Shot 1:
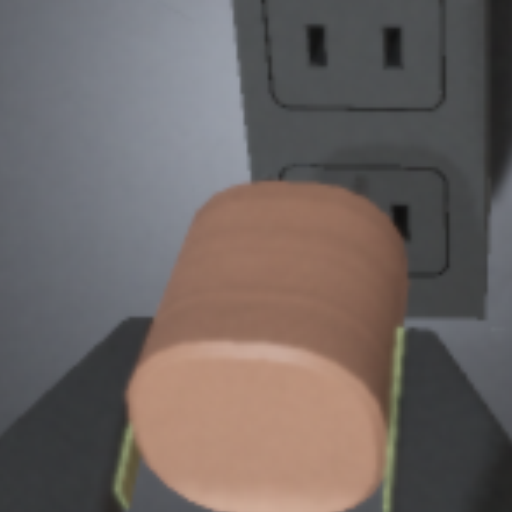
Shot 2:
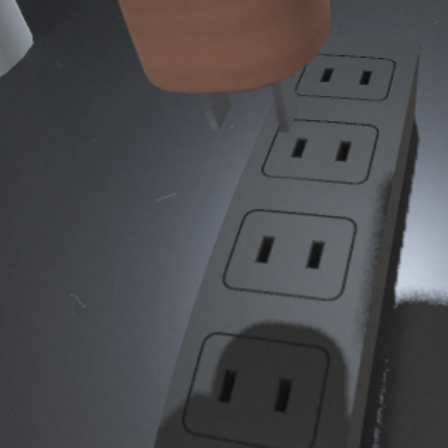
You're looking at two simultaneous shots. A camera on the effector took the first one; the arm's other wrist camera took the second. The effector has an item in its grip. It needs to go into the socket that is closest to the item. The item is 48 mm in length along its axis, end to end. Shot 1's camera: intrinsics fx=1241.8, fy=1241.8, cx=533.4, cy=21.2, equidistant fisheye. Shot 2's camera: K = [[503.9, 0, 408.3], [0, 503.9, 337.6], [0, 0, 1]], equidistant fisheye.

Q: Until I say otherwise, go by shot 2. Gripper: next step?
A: It's lined up and straight, so slide it straight in.
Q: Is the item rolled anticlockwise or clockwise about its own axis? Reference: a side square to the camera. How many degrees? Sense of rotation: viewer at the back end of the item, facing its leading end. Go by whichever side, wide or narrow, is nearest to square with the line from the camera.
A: 27° clockwise
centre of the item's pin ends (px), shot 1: [316, 192]
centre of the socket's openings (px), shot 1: [354, 47]
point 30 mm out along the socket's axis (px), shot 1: [329, 142]
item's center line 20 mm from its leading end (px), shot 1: [293, 283]
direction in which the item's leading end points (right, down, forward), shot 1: [-0.01, -0.44, 0.90]
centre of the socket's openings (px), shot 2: [290, 251]
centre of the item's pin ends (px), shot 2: [255, 120]
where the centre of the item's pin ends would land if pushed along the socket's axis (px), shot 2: [289, 253]
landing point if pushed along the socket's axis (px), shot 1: [354, 49]
